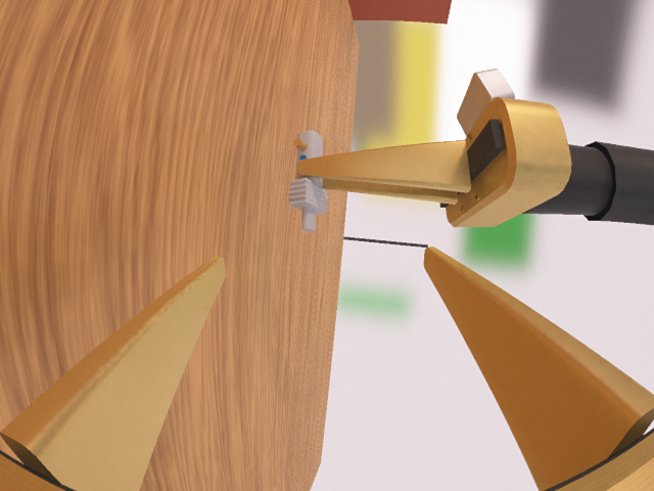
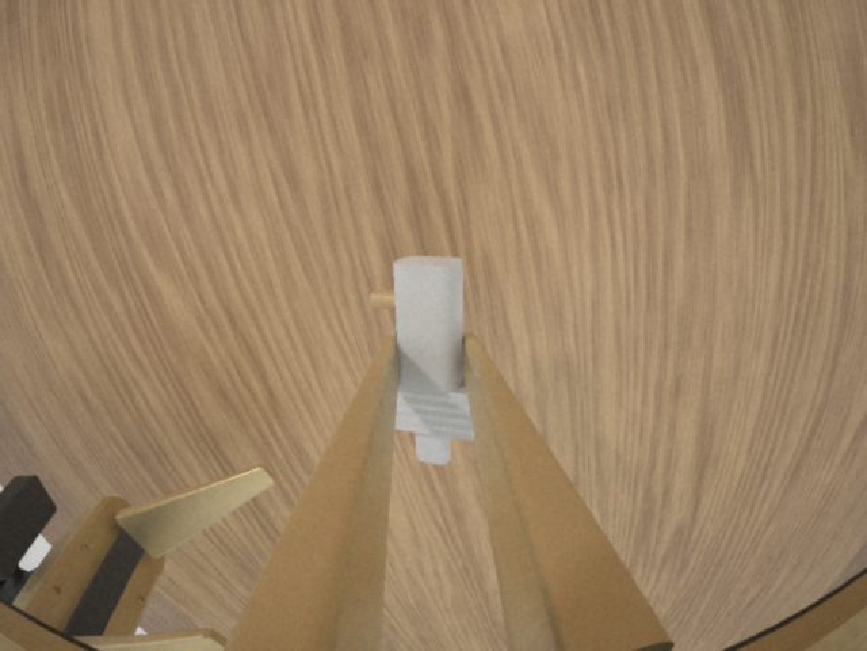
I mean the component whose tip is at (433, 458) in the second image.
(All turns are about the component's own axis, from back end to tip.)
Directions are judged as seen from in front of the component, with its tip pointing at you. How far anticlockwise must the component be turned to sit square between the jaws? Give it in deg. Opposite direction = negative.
-19
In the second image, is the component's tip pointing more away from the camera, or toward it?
away
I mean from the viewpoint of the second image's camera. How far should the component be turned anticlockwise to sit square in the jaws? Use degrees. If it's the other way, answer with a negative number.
19
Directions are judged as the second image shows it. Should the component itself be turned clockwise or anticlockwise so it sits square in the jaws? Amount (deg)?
anticlockwise, 19 degrees
